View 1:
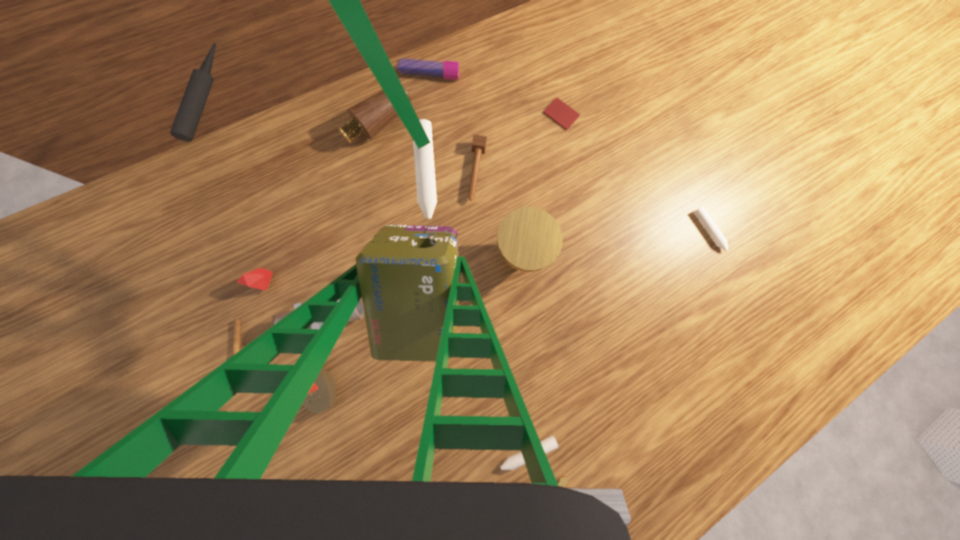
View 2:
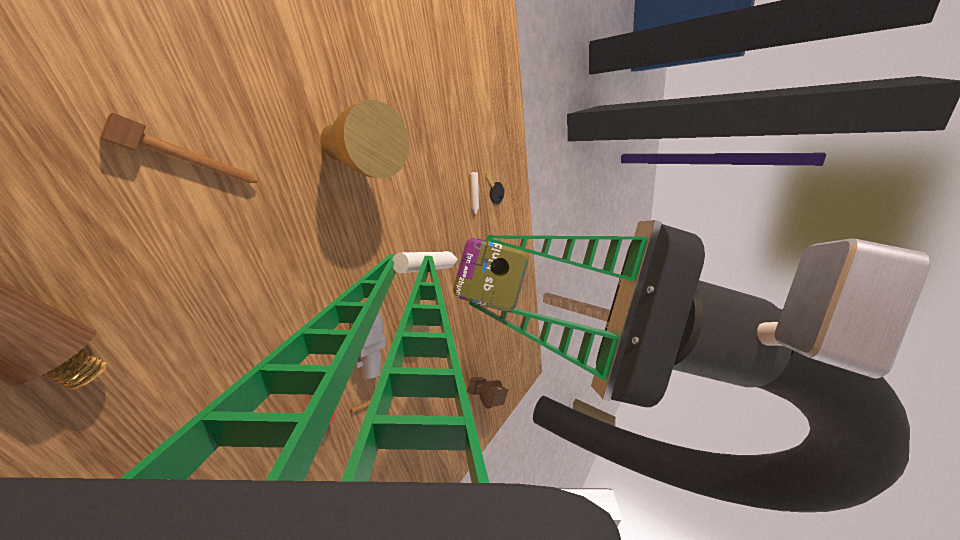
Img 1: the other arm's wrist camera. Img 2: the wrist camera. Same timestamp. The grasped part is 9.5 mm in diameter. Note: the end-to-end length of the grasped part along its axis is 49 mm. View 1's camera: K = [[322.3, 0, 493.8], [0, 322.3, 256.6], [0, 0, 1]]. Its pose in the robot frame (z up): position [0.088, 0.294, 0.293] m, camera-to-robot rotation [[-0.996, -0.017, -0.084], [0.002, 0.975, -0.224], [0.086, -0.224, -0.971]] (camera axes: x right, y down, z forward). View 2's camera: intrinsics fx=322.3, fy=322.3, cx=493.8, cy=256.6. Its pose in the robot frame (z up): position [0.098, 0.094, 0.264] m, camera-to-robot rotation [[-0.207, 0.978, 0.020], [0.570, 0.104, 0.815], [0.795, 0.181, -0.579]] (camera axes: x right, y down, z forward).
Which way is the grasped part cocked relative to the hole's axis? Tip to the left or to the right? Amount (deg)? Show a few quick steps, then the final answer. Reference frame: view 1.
Tip at (428, 218)
30 mm back along its center line: (424, 160)
If it were straight, that would be at (425, 157)
The difference has a component of 1.2 px to the left
At about 2.09 px/mm, that's 1.2 / 2.09 = 0.6 mm
Its rear end leans asin(0.6 / 30) = 1° that way, so its tip points to the right
Answer: 1 deg right
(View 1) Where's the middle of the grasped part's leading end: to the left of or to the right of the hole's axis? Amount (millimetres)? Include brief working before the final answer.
Tip at (428, 218), hole at (423, 242)
Gap along the axis ≈ 1.9 mm
Pushed straight in, it lands at (428, 222)
Its miss has a component of 6.4 px to the right
Scale that way ≈ 2.16 px/mm
Offset = 6.4 / 2.16 = 3.0 mm
Answer: 3.0 mm right
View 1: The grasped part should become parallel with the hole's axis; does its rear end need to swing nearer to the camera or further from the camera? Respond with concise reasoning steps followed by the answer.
If it were straight, the grasped part would be seen about 72° from end-on
It's seen about 98° from end-on
Its rear end leans 98 - 72 = 26° further from the camera, so its tip points nearer to the camera
Answer: nearer
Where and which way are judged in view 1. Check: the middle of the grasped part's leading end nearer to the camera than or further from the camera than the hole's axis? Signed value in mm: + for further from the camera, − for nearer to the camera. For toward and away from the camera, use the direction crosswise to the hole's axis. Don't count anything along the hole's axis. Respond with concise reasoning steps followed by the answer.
Tip at (428, 218), hole at (423, 242)
Gap along the axis ≈ 1.9 mm
Pushed straight in, it lands at (428, 222)
Its miss has a component of 20.0 px further from the camera
Scale that way ≈ 0.75 px/mm
Offset = 20.0 / 0.75 = 26.7 mm
Answer: 26.7
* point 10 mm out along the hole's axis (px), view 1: (422, 220)
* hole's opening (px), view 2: (499, 267)
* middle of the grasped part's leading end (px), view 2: (455, 259)
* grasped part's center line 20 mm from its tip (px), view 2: (436, 260)
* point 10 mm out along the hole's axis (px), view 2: (500, 268)
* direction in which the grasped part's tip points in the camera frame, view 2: [0.41, -0.03, 0.91]
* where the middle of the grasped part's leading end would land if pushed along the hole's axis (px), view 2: (455, 259)
